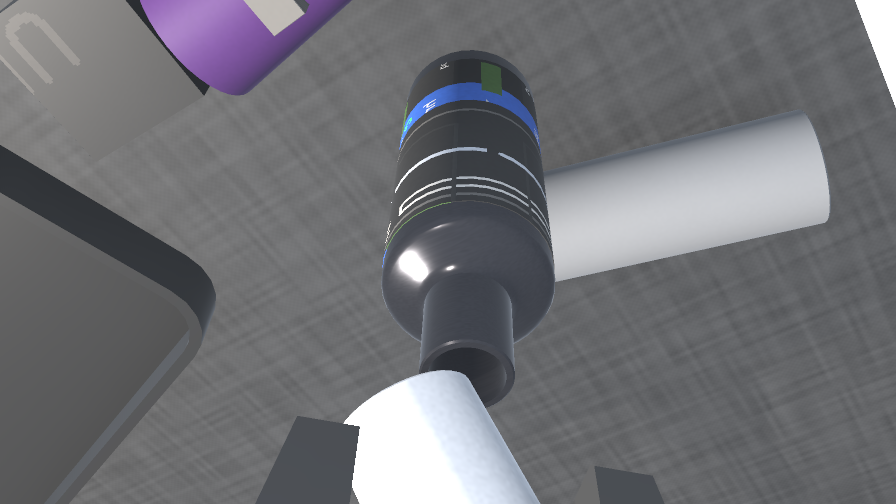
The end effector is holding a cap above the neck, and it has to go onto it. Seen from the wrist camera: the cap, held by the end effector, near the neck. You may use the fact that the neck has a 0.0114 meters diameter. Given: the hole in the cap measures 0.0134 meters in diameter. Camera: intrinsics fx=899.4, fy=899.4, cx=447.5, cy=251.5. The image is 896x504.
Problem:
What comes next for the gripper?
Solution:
Tilt the cap's tail end 29° to the left and 19° toward the viewer, pivoting on its leading end. Shift the cap 7.2 mm to the right and 1.9 mm toward the viewer. Then slide it straight on.

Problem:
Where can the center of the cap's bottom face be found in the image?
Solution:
(402, 414)

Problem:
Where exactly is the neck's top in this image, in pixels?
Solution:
(466, 377)

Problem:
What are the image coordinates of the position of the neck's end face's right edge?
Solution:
(514, 380)

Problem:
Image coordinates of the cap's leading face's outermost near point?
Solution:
(414, 374)

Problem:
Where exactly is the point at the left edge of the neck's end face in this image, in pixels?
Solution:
(418, 374)

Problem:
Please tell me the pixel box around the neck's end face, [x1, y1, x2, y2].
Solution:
[418, 340, 515, 412]

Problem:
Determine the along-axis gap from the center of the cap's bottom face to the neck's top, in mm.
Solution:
4.8

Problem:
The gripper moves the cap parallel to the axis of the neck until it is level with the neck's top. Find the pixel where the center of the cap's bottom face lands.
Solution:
(405, 385)
